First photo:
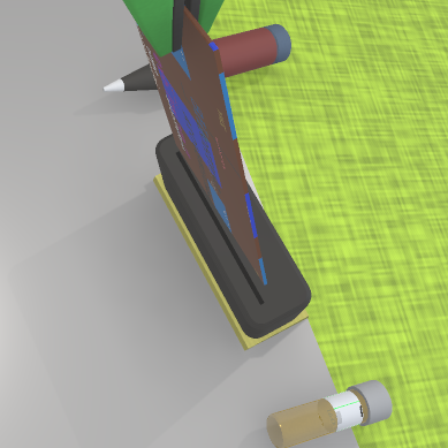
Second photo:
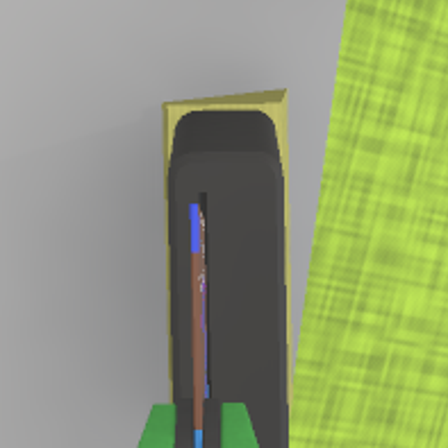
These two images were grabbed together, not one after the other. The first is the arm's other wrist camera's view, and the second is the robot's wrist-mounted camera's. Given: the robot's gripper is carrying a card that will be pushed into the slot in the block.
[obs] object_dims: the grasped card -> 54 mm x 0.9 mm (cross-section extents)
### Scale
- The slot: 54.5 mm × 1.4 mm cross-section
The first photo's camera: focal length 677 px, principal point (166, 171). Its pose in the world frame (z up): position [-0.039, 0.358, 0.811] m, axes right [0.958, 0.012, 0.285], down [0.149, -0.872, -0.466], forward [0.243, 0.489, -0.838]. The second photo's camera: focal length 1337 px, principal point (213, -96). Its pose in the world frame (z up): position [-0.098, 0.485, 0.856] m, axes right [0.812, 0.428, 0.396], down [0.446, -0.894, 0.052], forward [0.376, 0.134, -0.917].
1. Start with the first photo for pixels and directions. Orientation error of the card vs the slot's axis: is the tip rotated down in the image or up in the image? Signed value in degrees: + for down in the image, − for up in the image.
+16
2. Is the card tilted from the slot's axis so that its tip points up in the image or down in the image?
down
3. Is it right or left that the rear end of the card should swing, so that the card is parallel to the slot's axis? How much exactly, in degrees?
right, 8°
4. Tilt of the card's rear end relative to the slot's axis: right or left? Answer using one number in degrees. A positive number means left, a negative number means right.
+8
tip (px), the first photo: (217, 208)
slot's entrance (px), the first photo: (218, 224)
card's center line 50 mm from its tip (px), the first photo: (184, 92)
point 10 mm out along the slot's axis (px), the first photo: (218, 217)
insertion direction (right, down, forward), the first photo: [0.08, 0.31, 0.95]
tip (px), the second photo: (204, 382)
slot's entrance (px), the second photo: (206, 336)
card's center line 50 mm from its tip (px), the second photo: (201, 418)
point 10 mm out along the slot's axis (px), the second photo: (205, 358)
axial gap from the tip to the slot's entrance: 20 mm
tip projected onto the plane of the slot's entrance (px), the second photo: (206, 336)
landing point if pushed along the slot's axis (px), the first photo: (218, 225)
